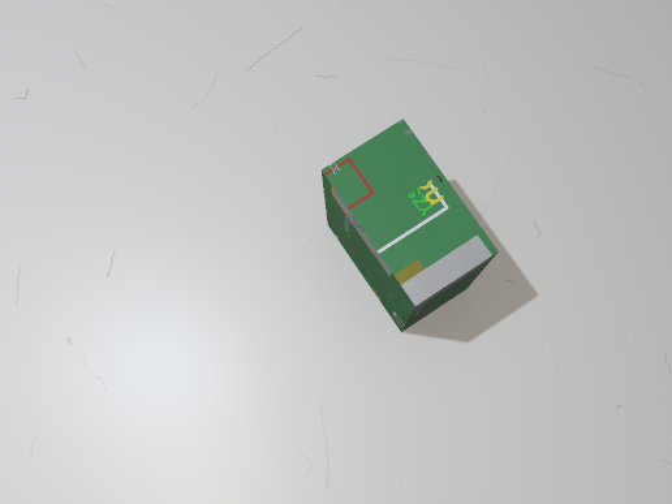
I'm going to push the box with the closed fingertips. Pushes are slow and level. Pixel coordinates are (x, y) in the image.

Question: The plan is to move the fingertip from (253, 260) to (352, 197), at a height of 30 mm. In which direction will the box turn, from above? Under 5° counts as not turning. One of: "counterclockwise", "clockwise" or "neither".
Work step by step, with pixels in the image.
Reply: In the image, it goes mostly right.
The center of mass is at (402, 236).
The push's line passes above the center of mass.
Pushing right, above the center of mass, turns it clockwise.
Answer: clockwise
